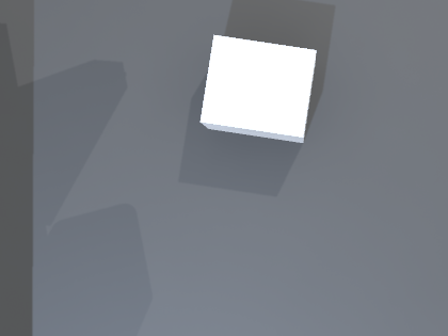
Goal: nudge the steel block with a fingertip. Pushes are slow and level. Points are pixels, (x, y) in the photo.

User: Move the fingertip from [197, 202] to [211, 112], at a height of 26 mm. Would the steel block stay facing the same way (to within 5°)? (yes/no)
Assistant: no
